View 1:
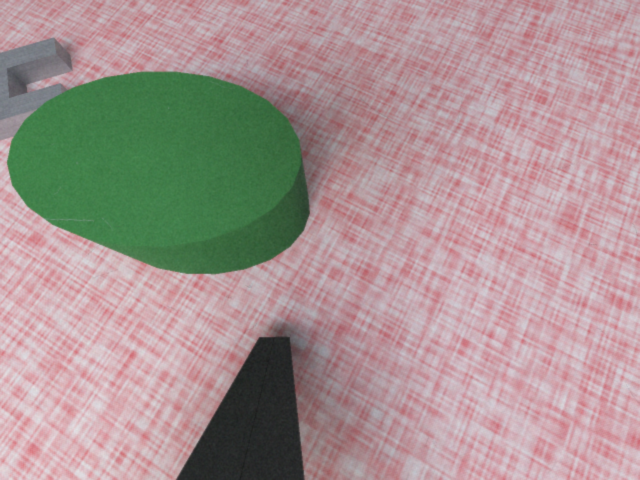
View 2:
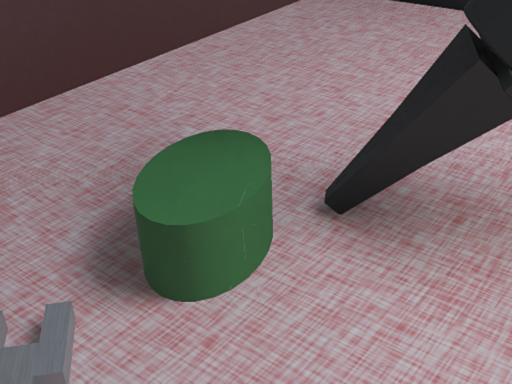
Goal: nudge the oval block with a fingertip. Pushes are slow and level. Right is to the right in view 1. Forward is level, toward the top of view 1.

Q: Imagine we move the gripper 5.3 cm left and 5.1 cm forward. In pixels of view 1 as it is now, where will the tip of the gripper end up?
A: (158, 222)

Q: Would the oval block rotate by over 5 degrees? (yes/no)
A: yes
